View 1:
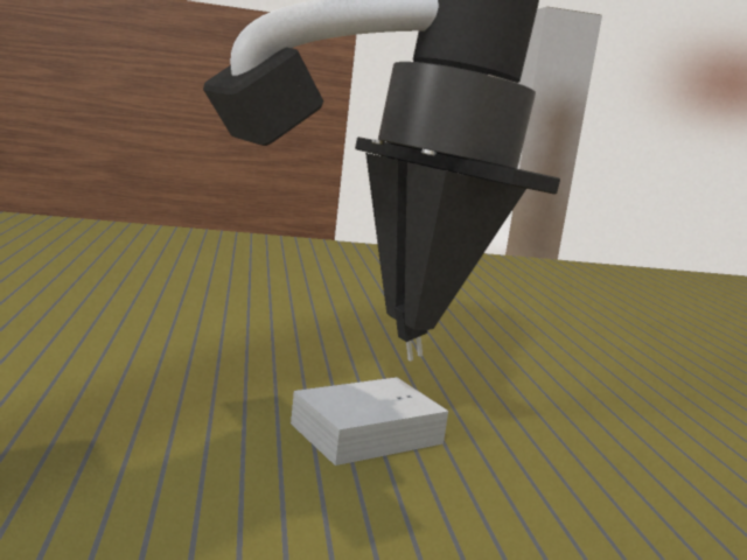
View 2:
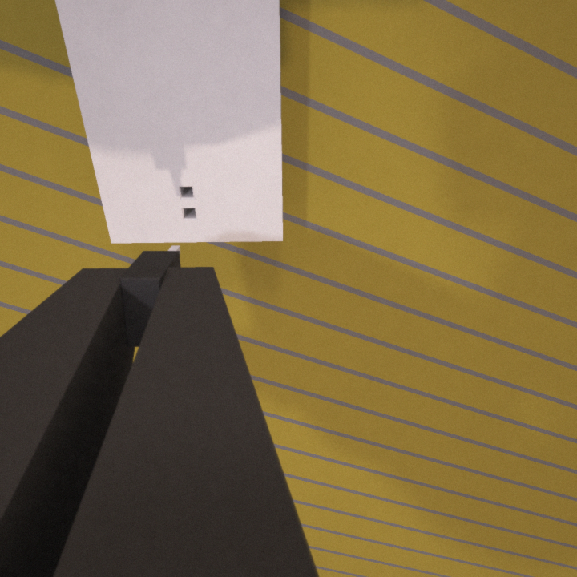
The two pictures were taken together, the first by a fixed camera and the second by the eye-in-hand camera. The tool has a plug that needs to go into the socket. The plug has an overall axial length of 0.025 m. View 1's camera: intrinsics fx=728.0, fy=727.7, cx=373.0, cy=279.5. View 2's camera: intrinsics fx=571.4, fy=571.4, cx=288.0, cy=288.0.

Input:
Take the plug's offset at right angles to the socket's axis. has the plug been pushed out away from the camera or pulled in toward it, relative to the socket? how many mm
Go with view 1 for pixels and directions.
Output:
pushed out away from the camera, 1.6 mm
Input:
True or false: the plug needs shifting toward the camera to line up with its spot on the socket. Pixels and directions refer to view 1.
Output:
True
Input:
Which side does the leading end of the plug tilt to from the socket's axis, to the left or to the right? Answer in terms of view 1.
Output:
right
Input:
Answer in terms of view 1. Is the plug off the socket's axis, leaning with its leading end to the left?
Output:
no
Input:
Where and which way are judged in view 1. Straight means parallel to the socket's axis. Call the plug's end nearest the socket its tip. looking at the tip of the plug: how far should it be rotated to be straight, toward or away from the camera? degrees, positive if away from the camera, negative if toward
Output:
-12°
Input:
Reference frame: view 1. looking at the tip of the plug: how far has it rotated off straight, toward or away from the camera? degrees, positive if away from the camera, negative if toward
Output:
+12°
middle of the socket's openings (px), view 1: x=404, y=396
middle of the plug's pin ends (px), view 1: x=415, y=357
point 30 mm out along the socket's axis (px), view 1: x=413, y=331
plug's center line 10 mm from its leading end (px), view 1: x=413, y=337
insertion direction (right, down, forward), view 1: [-0.12, 0.96, 0.24]
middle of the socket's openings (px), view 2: x=188, y=203
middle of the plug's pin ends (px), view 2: x=177, y=262
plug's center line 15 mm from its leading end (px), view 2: x=159, y=289
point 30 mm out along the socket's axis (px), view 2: x=165, y=289
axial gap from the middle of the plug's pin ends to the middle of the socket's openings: 17.8 mm
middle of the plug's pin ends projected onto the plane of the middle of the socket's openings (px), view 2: x=188, y=215
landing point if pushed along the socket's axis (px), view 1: x=410, y=396
